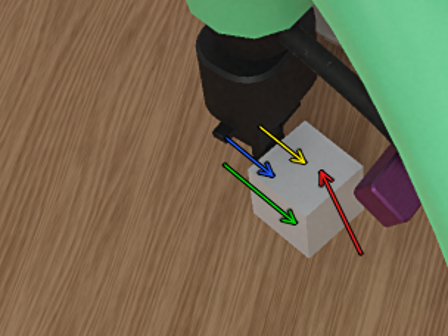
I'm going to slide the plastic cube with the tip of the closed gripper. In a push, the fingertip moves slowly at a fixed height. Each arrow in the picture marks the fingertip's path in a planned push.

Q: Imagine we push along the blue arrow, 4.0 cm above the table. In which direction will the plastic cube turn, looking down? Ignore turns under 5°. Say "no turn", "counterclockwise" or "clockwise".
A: counterclockwise
